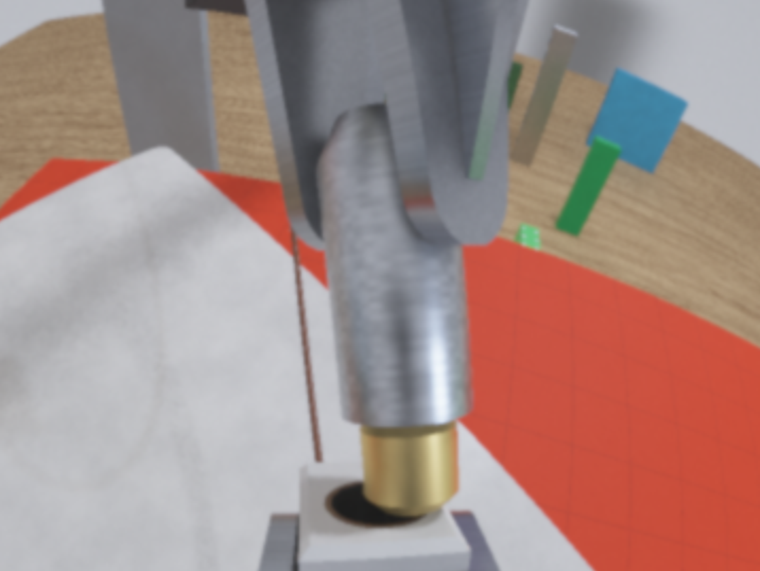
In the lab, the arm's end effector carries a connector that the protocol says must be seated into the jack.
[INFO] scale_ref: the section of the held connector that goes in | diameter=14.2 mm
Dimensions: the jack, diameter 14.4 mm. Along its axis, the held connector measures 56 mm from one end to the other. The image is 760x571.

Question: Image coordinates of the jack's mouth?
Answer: (377, 502)

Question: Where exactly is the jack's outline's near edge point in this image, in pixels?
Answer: (375, 525)

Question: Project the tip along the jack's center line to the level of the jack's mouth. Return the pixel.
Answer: (412, 506)

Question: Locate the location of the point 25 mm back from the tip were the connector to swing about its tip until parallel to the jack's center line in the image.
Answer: (418, 333)

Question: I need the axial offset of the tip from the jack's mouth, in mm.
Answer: 1

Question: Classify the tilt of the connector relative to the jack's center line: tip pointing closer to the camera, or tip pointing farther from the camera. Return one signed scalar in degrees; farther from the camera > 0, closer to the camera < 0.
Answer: -4

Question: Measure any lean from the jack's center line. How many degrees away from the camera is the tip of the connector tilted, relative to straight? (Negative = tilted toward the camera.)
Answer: -4°

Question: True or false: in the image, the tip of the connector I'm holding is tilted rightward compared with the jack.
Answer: True

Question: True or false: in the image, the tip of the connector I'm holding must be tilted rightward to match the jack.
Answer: False

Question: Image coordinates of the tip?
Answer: (412, 502)

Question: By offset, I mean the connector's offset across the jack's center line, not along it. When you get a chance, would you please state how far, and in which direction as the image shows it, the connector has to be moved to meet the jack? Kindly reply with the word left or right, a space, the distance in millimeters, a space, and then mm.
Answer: left 5 mm

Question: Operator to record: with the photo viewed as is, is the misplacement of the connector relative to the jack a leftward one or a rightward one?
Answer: Rightward
